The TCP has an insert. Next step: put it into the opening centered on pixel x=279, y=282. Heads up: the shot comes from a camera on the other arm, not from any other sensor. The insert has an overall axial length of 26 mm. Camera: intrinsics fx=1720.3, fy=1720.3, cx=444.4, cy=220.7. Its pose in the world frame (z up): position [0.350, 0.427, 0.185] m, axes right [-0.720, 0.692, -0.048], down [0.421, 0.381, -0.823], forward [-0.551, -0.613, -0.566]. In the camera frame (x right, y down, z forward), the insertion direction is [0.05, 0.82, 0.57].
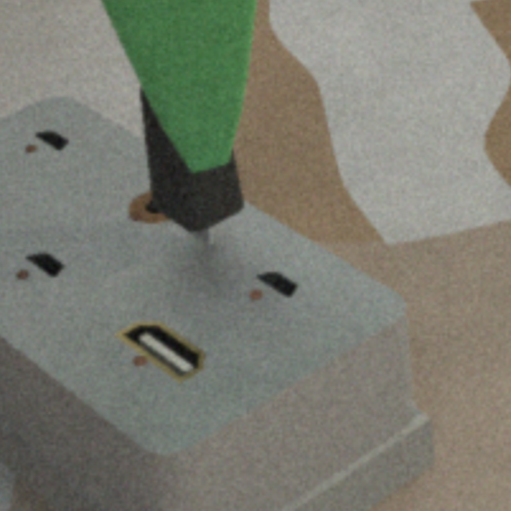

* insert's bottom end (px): (202, 233)
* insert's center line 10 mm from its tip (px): (194, 179)
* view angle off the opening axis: 54 deg
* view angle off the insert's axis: 56 deg
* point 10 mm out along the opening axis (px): (272, 228)
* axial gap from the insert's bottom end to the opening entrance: 1.7 mm
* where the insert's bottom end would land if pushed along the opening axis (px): (204, 242)

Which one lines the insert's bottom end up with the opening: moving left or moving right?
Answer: right

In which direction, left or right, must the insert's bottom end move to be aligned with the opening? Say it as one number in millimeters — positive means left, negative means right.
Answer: -10.4

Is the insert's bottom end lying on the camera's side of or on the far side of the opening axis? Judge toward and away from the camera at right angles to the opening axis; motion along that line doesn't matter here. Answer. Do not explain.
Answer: far side

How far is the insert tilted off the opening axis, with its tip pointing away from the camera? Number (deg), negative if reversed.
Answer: 0

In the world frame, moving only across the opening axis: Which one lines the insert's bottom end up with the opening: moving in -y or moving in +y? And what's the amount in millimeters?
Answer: +y, 17.0 mm

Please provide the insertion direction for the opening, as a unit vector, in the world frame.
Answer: [0.00, 0.00, -1.00]

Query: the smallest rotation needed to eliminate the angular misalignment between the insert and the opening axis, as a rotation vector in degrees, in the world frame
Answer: [0, 0, 0]
